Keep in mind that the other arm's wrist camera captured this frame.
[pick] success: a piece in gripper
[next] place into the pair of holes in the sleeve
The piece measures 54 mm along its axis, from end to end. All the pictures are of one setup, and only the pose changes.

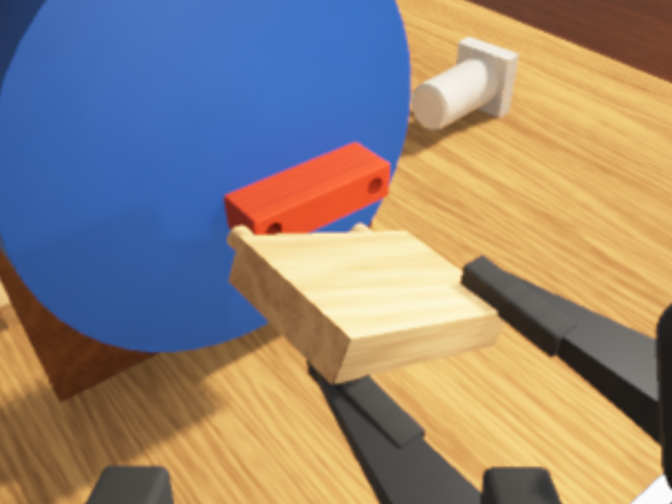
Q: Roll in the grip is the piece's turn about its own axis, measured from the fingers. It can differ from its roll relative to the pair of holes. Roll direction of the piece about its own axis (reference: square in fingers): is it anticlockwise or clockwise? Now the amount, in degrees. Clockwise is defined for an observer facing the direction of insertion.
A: Clockwise, 23°
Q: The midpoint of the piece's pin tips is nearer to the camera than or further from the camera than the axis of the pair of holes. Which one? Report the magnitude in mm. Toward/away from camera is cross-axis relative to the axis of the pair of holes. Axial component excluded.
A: Nearer, 32.2 mm
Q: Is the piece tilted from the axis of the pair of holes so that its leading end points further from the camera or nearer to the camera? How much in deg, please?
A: 0°

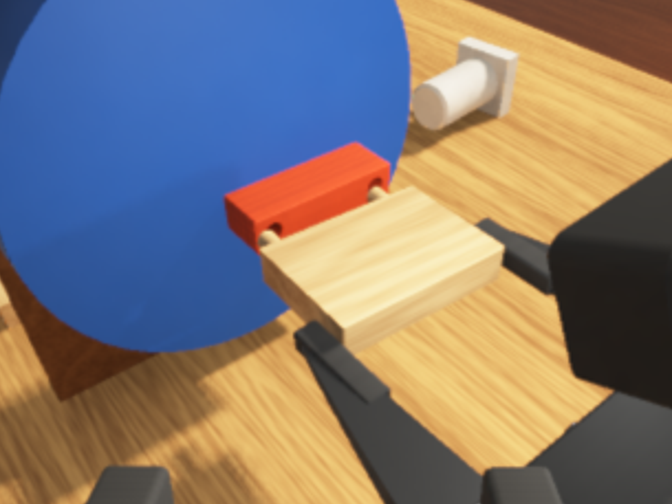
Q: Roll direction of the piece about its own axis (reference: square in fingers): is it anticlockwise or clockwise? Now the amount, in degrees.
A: Clockwise, 4°
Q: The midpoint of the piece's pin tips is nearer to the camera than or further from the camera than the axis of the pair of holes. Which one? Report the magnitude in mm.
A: Nearer, 5.1 mm
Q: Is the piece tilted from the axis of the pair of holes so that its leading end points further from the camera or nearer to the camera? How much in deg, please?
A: Further, 3°

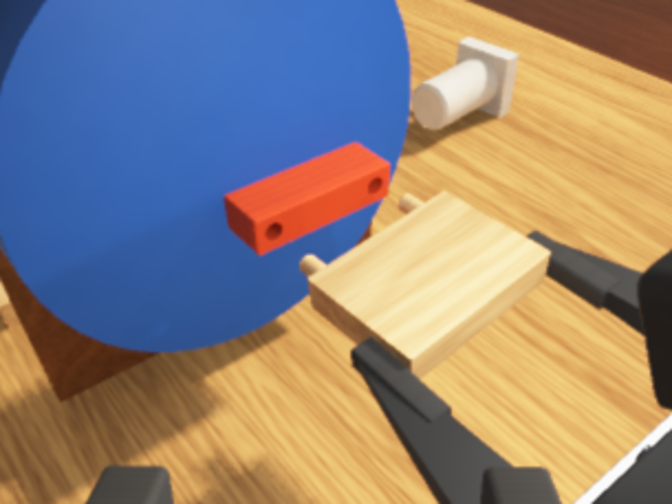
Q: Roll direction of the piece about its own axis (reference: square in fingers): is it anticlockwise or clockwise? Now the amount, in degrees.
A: 0°
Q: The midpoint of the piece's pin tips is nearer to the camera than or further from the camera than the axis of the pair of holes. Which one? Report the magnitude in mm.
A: 0.0 mm
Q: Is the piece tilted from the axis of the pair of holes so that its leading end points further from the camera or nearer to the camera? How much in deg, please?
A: Nearer, 2°

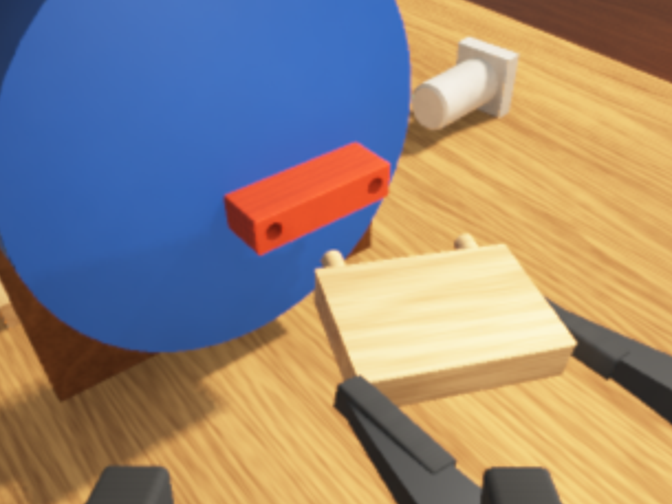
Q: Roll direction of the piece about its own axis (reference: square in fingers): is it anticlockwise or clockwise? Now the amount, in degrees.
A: Anticlockwise, 9°
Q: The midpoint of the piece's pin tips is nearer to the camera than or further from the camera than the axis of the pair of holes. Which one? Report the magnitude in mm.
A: Nearer, 3.0 mm
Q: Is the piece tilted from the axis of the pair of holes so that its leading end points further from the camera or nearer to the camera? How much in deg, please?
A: Further, 14°
